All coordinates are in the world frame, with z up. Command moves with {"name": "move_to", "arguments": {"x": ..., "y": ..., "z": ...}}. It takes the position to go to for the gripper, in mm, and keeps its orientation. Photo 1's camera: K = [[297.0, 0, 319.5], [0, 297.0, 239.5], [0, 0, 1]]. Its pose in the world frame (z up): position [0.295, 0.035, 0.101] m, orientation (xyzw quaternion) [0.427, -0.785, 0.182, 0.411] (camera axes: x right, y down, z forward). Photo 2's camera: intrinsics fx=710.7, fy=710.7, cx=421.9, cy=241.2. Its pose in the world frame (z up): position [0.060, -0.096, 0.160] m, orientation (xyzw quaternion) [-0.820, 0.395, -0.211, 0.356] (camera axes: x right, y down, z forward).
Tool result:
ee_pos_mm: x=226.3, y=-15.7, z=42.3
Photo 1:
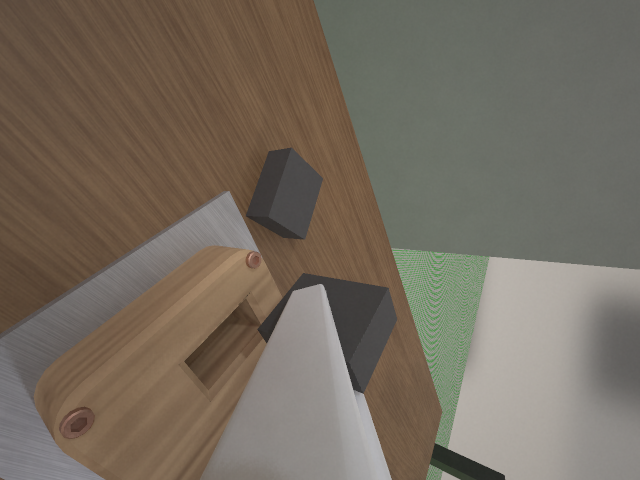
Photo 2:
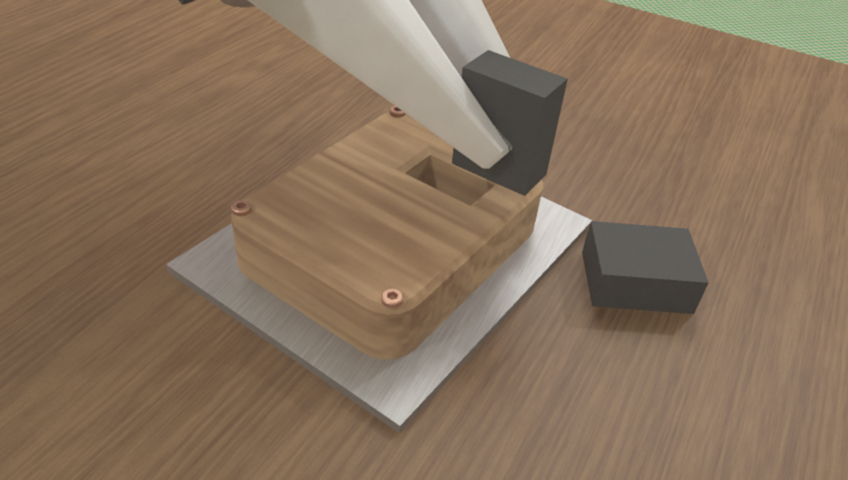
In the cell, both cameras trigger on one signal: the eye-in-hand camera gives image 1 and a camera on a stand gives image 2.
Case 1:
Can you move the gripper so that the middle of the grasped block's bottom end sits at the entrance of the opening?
{"name": "move_to", "arguments": {"x": 227.1, "y": 2.5, "z": 30.9}}

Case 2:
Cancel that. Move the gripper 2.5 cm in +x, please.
{"name": "move_to", "arguments": {"x": 251.3, "y": -15.7, "z": 42.3}}
